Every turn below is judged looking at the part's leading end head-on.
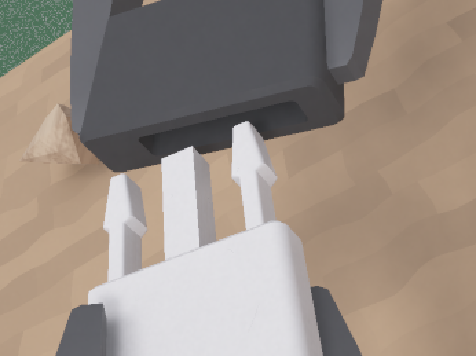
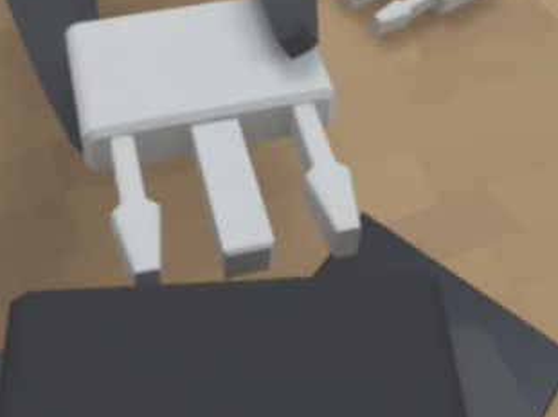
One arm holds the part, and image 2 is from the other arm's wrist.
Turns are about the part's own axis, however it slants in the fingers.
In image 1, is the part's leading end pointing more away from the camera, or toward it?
away
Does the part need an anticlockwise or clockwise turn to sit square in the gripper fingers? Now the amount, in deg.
anticlockwise, 28°
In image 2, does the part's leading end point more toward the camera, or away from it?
toward
